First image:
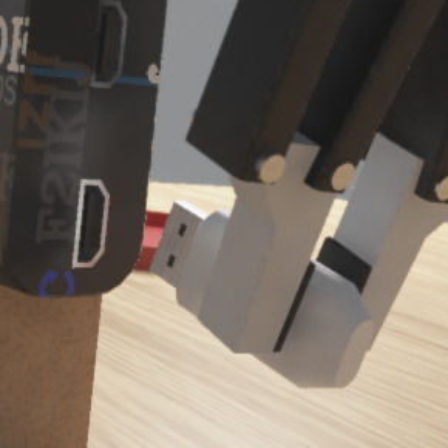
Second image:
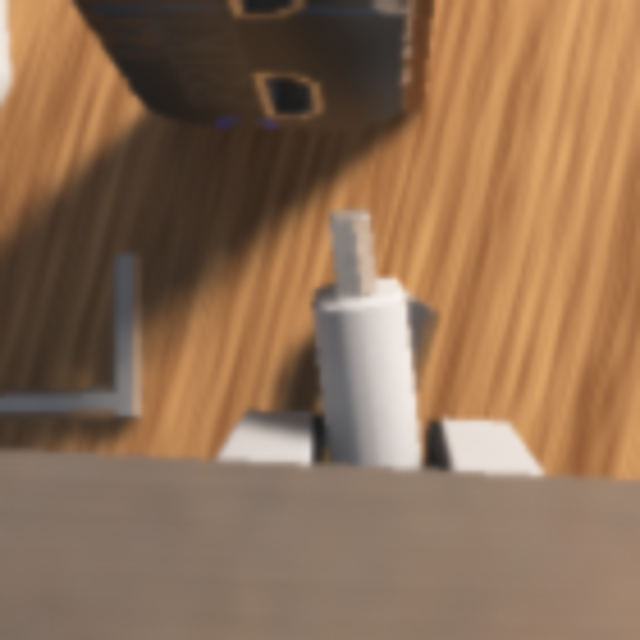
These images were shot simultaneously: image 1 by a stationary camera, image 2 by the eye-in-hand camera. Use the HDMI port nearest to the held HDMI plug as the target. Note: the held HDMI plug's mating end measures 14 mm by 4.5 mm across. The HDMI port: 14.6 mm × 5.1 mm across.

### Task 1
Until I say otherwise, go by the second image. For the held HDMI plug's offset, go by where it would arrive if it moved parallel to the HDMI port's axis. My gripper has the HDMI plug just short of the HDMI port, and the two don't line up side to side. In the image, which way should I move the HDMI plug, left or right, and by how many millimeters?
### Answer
Left, 7.3 mm
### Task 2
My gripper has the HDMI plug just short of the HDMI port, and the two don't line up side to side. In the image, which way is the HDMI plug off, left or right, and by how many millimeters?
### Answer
Right, 7.3 mm
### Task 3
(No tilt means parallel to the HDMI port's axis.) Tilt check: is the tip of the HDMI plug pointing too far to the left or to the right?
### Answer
left
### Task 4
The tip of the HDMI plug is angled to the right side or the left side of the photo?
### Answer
It is angled to the left side.
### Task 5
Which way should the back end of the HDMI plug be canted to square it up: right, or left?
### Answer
It should be canted left.
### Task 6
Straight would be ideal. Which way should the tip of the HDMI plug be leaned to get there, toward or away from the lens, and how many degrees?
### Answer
Away from the lens, 16.3°
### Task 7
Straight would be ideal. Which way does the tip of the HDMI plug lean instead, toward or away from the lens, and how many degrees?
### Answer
Toward the lens, 16.3°
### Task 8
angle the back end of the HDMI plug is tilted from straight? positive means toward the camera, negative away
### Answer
-16.3°
